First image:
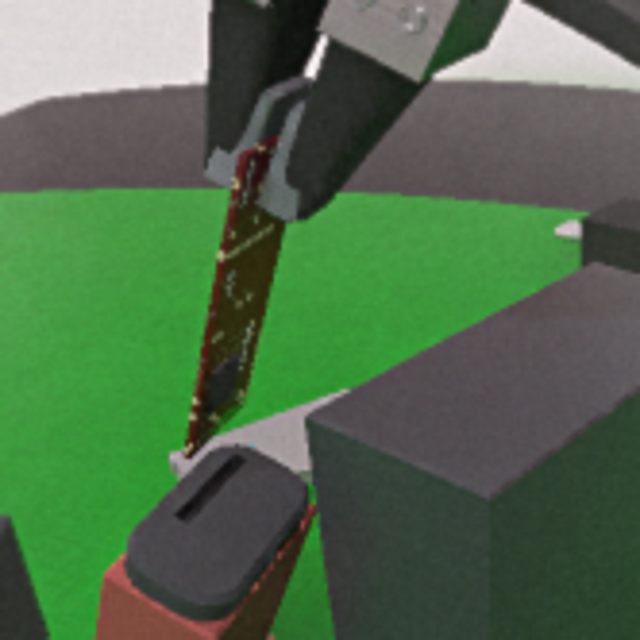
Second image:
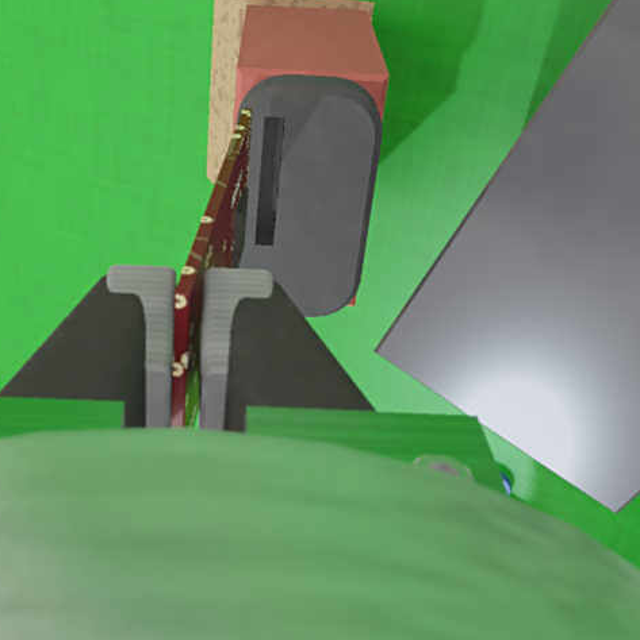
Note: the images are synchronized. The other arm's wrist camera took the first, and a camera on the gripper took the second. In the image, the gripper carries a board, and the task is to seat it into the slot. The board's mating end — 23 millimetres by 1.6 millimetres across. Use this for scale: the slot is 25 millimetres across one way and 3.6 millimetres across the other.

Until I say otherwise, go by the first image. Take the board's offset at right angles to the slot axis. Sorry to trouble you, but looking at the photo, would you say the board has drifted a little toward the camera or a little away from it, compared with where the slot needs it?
away
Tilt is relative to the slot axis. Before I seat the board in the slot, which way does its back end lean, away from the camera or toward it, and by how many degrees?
Away from the camera, by 3 degrees.
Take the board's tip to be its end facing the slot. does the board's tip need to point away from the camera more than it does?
yes
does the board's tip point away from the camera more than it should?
no
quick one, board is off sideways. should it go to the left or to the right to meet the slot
to the right
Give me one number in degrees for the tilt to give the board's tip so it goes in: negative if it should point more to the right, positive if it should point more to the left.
+3°
